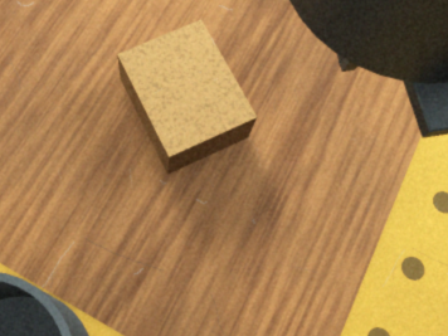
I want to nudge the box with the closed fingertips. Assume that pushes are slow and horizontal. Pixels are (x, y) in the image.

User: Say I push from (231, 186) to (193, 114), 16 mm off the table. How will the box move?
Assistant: It slides along with almost no turn.
